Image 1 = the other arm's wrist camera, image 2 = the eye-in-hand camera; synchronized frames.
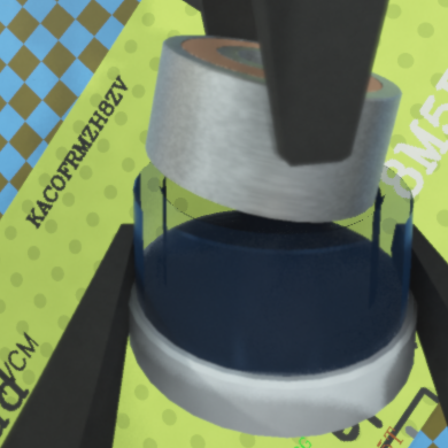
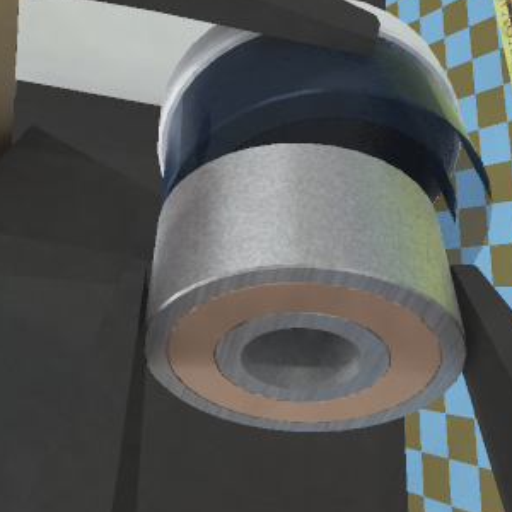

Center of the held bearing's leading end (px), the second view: (295, 238)
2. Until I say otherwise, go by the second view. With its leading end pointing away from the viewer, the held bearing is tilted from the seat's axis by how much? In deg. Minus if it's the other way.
-9
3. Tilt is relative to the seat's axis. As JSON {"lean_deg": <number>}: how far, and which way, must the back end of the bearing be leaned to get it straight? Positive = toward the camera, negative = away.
{"lean_deg": 9}
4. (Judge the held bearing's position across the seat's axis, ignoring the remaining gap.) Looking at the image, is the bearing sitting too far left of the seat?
Yes
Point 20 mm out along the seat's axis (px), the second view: (347, 340)
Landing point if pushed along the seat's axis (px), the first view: (258, 191)
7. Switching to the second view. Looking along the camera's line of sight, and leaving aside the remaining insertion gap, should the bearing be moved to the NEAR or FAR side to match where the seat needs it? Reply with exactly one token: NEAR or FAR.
FAR
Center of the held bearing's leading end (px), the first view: (258, 160)
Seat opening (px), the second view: (325, 228)
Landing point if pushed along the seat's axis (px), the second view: (291, 211)
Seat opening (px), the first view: (269, 178)
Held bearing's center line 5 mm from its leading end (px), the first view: (264, 133)
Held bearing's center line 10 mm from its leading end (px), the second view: (298, 302)
